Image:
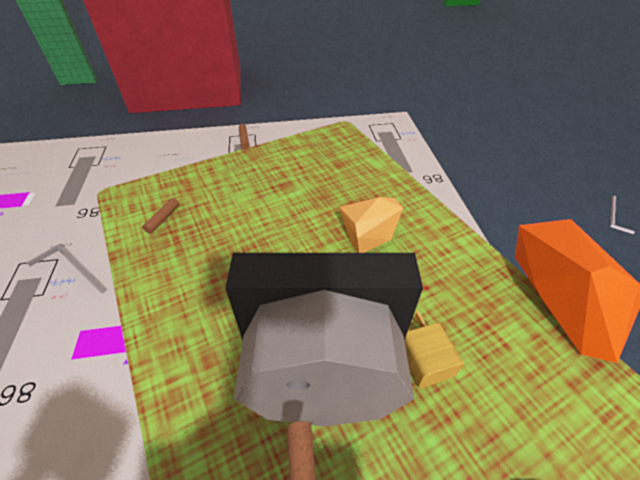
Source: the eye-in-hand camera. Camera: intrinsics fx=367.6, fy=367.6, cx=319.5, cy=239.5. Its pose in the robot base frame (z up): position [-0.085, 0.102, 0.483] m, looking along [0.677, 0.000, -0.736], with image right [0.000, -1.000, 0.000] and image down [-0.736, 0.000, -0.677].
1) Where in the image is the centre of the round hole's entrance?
(298, 385)
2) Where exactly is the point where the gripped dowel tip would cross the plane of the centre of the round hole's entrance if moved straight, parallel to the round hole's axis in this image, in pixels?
(300, 383)
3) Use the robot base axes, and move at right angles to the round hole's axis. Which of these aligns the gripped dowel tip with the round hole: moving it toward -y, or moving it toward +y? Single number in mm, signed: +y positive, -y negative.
+1.3
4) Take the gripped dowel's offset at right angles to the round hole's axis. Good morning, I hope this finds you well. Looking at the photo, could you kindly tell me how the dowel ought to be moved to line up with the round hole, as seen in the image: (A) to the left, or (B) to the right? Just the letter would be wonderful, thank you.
A
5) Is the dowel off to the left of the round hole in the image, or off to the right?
It's off to the right.
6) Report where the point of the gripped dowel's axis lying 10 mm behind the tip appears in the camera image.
(301, 452)
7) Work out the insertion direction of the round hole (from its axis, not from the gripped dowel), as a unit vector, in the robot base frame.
[1.00, 0.00, 0.00]
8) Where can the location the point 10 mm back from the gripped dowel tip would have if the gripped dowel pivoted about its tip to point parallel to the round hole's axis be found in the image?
(298, 453)
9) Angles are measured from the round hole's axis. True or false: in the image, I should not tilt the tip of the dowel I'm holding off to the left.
True
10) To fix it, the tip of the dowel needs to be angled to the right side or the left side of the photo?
It needs to be angled to the right side.
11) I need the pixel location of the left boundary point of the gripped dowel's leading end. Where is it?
(287, 426)
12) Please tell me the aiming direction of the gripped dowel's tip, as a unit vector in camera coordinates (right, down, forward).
[-0.10, -0.71, 0.70]
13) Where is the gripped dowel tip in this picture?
(299, 425)
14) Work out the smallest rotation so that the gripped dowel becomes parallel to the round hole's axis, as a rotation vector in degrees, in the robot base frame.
[0, -2, -6]
